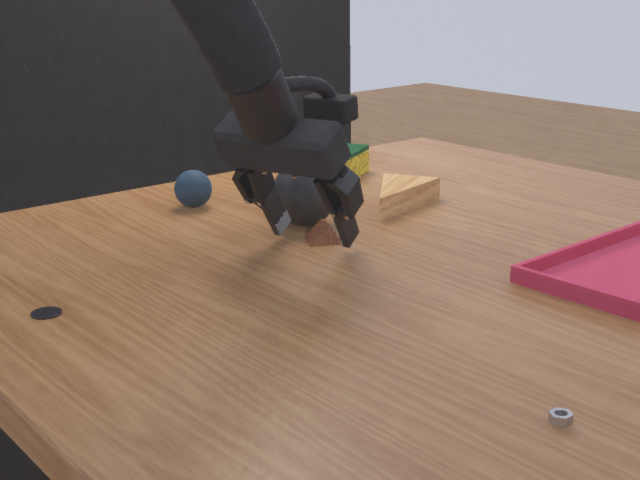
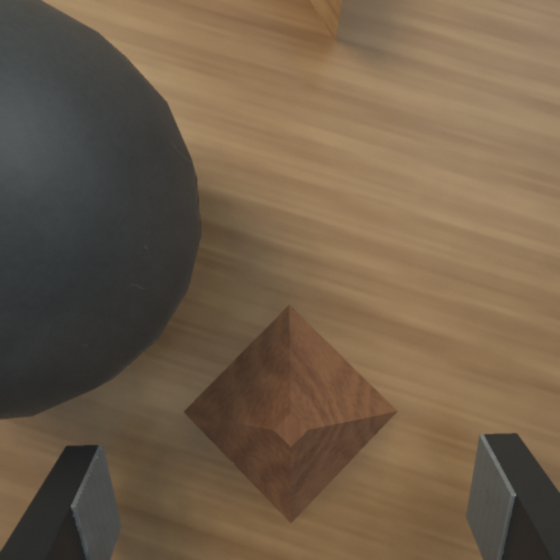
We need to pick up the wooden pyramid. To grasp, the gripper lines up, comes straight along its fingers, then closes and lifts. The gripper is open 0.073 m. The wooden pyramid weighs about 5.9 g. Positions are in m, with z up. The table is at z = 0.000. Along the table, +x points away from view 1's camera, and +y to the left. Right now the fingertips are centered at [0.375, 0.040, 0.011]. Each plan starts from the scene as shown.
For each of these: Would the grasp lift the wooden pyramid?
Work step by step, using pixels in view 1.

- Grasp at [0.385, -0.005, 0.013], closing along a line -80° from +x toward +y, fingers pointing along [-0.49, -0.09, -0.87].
Open fingertips: [325, 229] and [397, 225]
Their height above the table: 0.013 m
Way in: a finger hits the wooden pyramid at [323, 220].
Answer: No.

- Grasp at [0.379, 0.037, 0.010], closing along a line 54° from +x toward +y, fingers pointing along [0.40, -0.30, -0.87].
Open fingertips: [289, 227] and [349, 239]
Their height above the table: 0.010 m
Way in: clear.
The fingers overlap it by 0.007 m from their tips.
They meet a corner or a slope.
That's too steep for friction to hold.
Answer: No.
